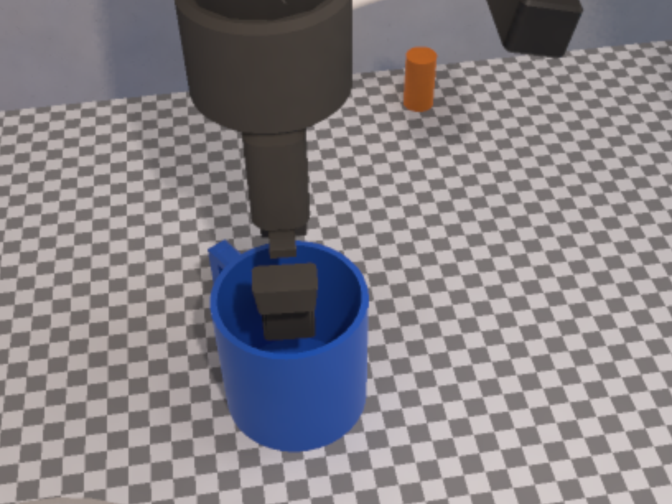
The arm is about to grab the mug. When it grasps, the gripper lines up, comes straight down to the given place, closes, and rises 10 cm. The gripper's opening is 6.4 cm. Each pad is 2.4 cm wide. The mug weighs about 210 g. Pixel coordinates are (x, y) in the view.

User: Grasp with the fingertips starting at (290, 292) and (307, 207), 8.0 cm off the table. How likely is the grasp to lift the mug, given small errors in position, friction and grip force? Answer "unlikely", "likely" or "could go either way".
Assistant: could go either way
